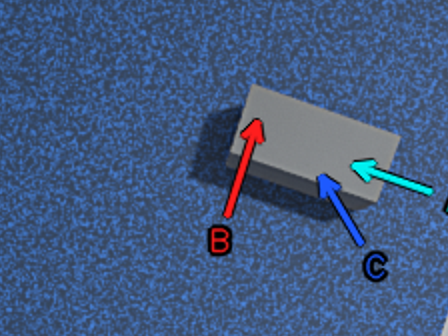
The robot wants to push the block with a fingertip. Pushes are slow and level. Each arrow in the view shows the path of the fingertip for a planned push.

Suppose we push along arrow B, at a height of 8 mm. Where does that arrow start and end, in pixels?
From (227, 215) to (257, 122)

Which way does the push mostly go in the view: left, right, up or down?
up

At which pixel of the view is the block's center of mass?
(308, 151)

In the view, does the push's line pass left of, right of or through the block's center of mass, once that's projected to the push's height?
Left of it

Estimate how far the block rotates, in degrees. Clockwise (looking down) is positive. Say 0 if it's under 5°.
38
